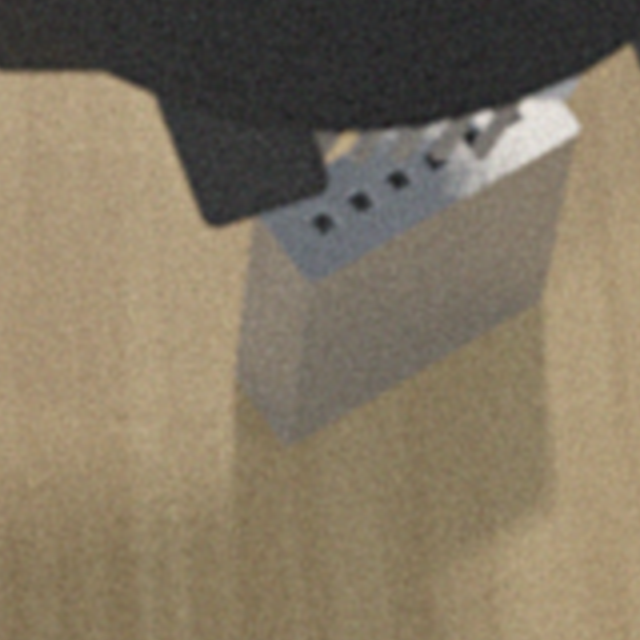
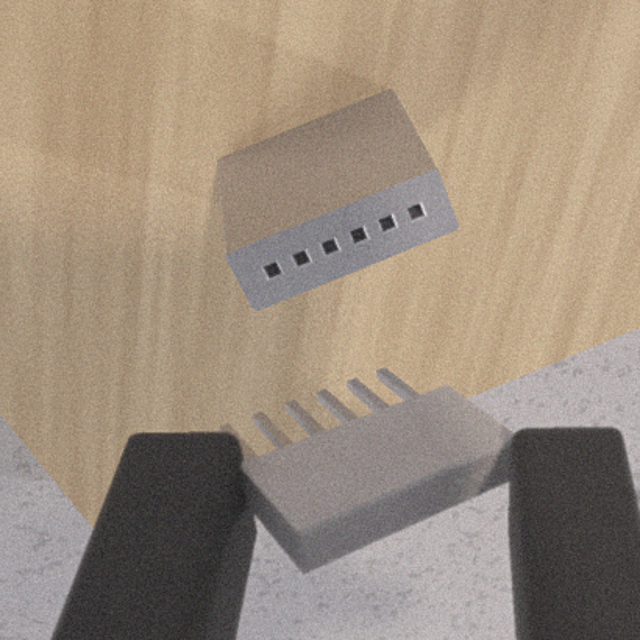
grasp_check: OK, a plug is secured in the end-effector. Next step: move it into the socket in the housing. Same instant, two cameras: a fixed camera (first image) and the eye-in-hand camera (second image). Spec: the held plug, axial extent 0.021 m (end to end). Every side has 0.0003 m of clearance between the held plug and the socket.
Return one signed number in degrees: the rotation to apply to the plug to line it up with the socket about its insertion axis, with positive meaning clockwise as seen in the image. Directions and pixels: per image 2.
-17.3
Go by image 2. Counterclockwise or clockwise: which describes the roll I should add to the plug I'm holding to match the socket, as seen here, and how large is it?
Counterclockwise, 17.3°.
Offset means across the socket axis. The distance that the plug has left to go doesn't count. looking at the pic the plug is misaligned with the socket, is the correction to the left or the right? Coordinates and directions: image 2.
to the right
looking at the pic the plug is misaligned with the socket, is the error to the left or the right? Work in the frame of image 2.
to the left
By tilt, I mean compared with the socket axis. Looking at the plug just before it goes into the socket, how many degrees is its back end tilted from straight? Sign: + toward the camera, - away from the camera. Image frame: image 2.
+2.4°
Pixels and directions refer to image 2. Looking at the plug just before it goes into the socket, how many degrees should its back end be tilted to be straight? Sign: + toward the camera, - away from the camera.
-2.4°
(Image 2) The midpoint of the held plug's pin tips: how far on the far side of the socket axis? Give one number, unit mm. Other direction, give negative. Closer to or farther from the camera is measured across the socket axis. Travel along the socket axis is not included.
6.8
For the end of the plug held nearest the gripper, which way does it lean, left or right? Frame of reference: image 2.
right
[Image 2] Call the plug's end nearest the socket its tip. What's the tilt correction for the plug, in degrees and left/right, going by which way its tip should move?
21.2° right
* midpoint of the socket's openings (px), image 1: (416,167)
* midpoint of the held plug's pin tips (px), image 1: (377,156)
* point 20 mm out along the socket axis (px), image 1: (437,39)
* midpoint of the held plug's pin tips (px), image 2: (306,400)
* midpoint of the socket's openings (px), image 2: (344,241)
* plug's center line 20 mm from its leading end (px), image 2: (409,495)
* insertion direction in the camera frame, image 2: [-0.24, -0.56, 0.79]
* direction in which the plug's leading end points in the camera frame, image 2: [-0.56, -0.41, 0.72]
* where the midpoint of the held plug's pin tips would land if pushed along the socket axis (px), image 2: (289,308)
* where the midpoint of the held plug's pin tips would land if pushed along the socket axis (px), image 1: (358,274)
